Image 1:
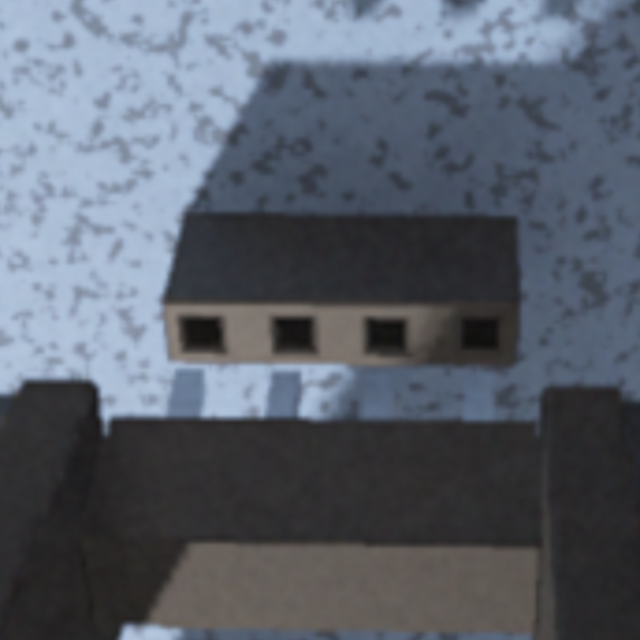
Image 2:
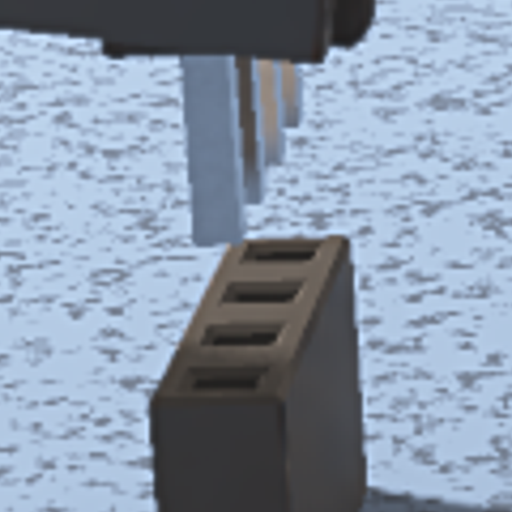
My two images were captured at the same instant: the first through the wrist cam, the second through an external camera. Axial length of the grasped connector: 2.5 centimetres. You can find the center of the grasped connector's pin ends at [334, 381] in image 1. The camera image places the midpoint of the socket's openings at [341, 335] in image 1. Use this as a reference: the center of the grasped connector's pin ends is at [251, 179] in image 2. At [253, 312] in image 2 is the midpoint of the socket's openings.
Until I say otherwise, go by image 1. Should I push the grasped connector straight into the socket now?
Yes. It's lined up and straight, so guide it straight in.
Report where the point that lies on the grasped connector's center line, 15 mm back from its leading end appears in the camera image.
[321, 498]
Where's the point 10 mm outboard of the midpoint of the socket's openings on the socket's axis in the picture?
[333, 405]
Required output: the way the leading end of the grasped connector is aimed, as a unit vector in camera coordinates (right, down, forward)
[0.03, -0.63, 0.77]
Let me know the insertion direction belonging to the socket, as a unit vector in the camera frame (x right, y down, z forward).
[0.03, -0.63, 0.77]
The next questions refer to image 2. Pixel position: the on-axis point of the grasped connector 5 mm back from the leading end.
[244, 85]
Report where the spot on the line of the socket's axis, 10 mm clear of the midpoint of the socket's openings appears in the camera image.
[240, 127]
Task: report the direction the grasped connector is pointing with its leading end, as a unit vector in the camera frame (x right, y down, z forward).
[0.06, 0.97, 0.24]
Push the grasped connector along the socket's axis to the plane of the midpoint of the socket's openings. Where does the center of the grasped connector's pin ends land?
[260, 311]
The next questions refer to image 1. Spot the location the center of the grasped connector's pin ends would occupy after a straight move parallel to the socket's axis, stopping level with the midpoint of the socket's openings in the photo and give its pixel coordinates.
[340, 332]
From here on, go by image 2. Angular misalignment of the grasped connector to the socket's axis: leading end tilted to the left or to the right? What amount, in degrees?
0 deg
